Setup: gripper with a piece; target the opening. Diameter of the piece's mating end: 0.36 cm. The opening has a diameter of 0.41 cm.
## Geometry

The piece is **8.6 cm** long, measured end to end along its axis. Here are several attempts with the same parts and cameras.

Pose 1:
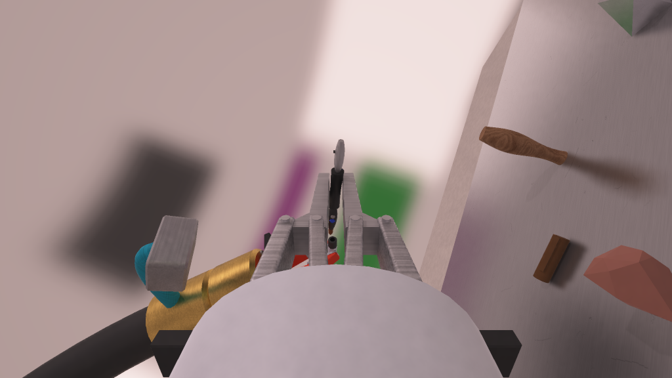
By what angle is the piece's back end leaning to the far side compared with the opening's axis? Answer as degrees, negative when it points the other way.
1

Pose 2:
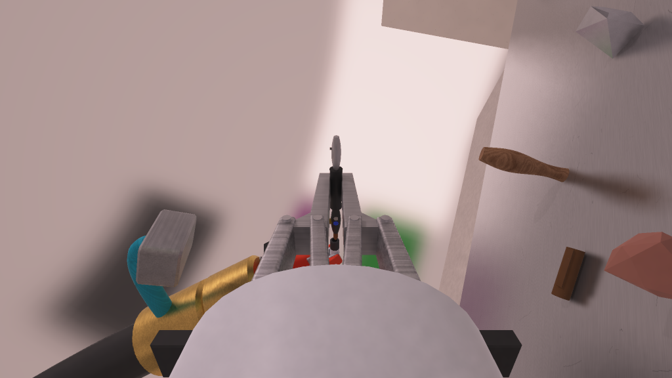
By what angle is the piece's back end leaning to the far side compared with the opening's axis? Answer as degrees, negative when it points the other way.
-3

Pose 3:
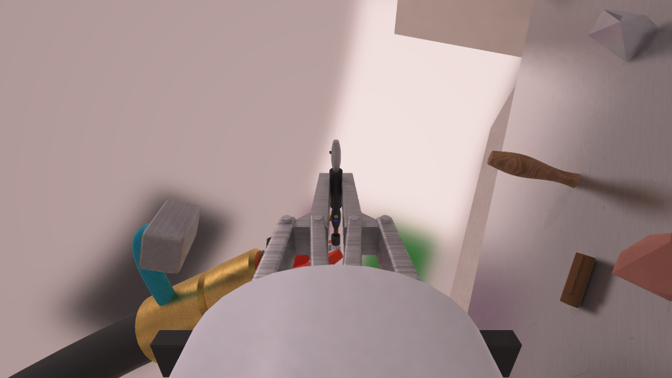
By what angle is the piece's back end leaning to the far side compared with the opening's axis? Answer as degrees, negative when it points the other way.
-11

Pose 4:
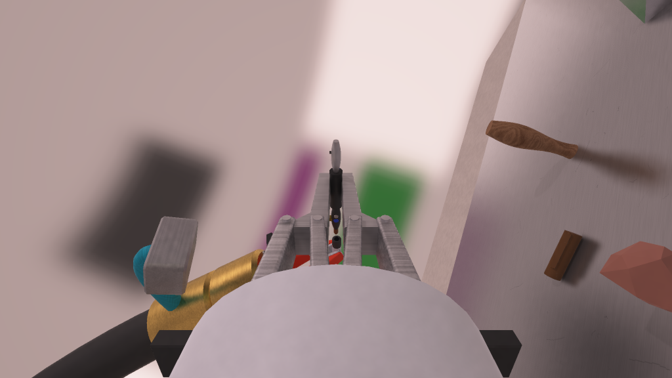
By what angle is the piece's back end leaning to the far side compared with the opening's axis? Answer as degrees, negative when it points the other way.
0

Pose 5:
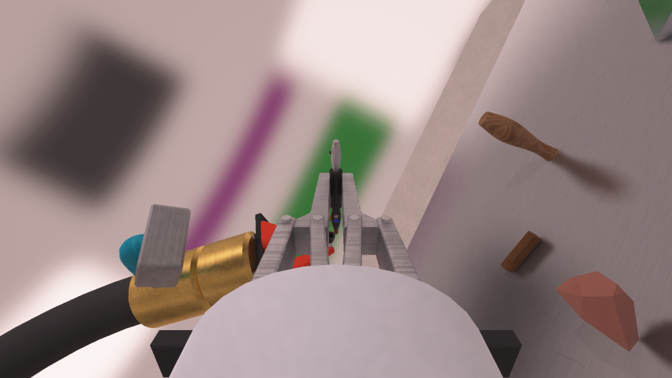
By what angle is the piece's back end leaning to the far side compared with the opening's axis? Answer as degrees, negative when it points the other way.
9
